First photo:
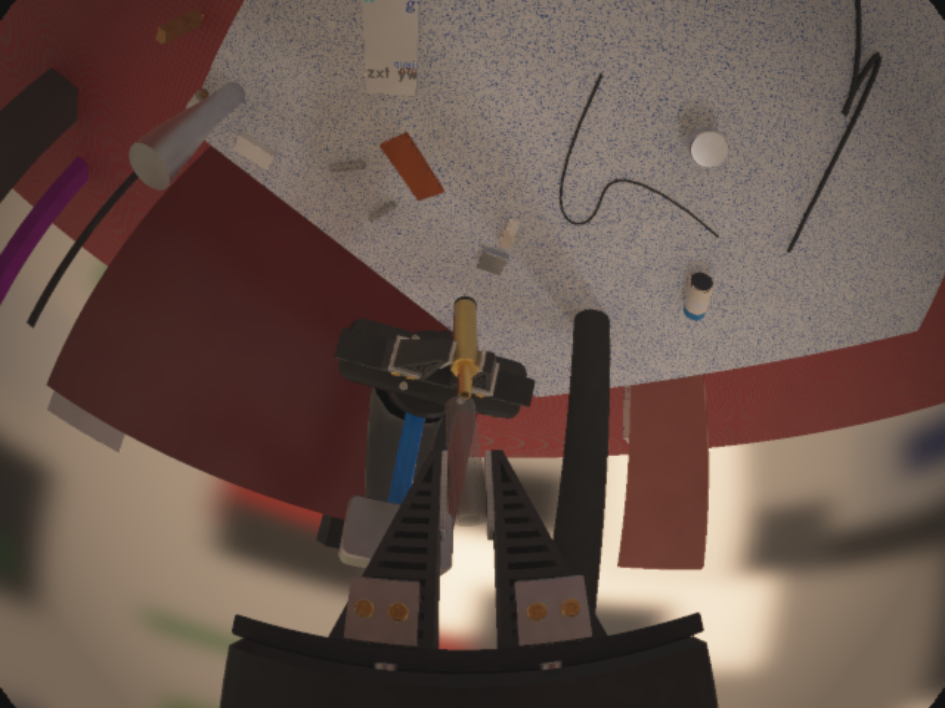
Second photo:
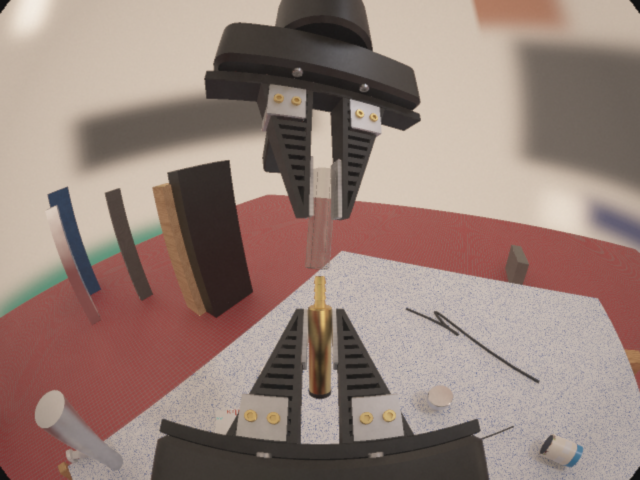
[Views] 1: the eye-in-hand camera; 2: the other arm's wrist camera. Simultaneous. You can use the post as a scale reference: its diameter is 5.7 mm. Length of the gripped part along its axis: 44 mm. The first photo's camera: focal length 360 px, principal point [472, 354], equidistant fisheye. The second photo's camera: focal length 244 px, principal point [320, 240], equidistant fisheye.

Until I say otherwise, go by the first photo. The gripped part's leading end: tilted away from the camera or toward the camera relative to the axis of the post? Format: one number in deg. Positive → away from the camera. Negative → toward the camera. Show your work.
Leading end at [460, 405]
30 mm back along its center line: [466, 478]
If it were straight, that would be at [459, 477]
The difference has a component of 1.4 px away from the camera
At about 1.62 px/mm, that's 1.4 / 1.62 = 0.9 mm
Its back end leans asin(0.9 / 30) = 2° that way, so its leading end points toward the camera
Final answer: -2

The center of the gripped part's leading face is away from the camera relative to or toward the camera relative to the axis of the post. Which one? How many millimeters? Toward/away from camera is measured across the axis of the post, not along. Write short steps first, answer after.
The first photo: leading end at [460, 405], post at [464, 395]
The second photo: leading end at [317, 268], post at [319, 276]
Let g be the gap along the axis, d the offset away from the first photo's camera, and s the offset to the right in the first photo
s ≈ -1.7 mm
In the first photo it looks 3.5 mm out along the axis: 0.72 g + 0.69 d + 0.01 s = 3.5
In the second photo it looks 3.6 mm out along the axis: 0.99 g - 0.11 d + 0.04 s = 3.6
Solving: g = 3.8 mm, d = 1.1 mm
Final answer: Away, 1.1 mm

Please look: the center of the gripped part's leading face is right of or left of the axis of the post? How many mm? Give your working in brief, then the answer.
Leading end at [460, 405], post at [464, 395]
Gap along the axis ≈ 3.8 mm
Pushed straight on, it lands at [460, 397]
Its miss has a component of 4.6 px left
Scale that way ≈ 2.73 px/mm
Offset = 4.6 / 2.73 = 1.7 mm
Final answer: Left, 1.7 mm

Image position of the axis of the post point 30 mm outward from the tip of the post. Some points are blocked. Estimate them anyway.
[464, 465]

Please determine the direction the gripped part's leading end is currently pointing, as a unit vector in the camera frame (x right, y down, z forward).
[-0.08, -0.66, 0.75]

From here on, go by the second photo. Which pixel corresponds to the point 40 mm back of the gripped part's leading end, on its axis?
[323, 179]

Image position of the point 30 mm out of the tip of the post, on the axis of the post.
[319, 209]

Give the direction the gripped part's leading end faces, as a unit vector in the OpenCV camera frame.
[-0.07, 1.00, -0.03]

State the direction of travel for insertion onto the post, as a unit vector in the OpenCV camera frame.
[0.00, 1.00, -0.03]

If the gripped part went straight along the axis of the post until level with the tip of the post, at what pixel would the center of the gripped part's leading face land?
[317, 276]
